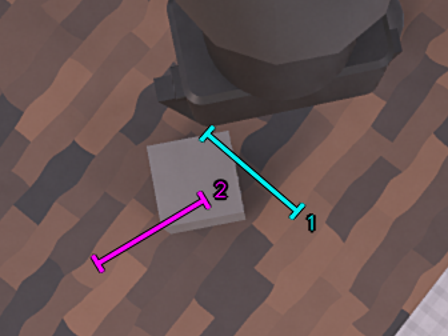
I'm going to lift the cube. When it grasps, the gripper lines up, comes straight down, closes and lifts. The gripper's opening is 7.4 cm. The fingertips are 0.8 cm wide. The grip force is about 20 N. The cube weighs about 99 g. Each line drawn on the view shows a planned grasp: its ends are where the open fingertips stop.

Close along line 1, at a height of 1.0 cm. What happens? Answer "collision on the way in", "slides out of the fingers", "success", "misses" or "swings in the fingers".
slides out of the fingers
